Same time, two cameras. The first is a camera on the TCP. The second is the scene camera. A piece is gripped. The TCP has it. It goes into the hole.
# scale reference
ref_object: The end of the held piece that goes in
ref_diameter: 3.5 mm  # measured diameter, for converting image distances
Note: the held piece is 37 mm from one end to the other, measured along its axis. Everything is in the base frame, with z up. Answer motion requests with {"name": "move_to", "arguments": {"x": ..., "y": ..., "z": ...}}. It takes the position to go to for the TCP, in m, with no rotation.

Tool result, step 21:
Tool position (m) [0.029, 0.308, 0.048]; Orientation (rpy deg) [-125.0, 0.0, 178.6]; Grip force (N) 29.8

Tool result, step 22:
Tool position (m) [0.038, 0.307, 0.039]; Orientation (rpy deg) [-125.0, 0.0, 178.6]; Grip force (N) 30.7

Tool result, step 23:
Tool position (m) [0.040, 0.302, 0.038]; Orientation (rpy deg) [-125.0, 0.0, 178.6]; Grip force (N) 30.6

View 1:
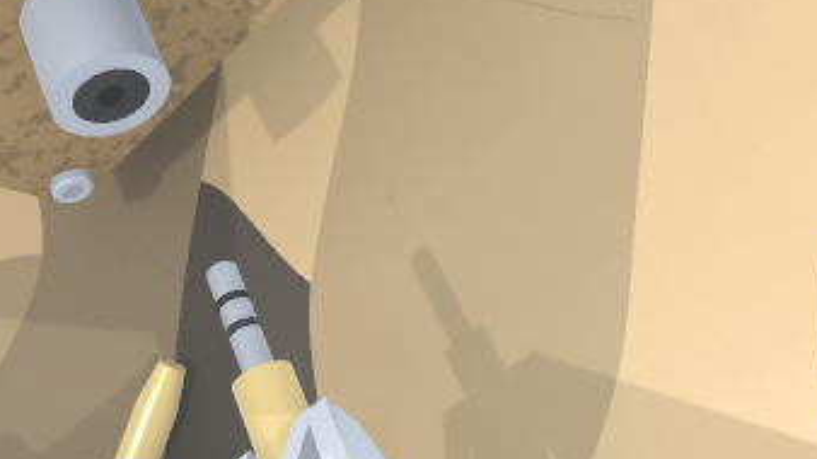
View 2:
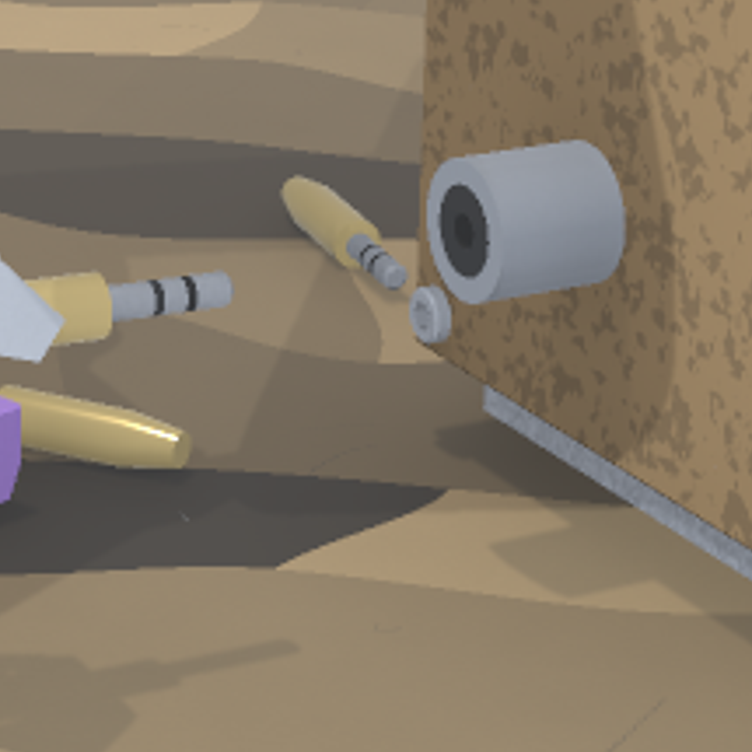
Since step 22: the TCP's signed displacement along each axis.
[0.002, -0.005, -0.001]

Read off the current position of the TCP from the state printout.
[0.040, 0.302, 0.038]
